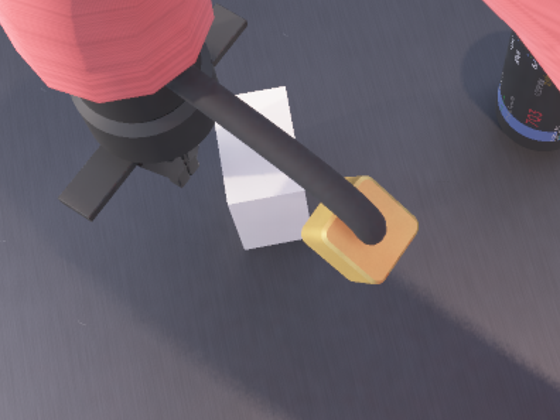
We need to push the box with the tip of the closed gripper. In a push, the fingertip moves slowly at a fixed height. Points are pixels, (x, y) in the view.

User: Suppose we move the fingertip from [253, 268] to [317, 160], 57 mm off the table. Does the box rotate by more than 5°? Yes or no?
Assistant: Yes
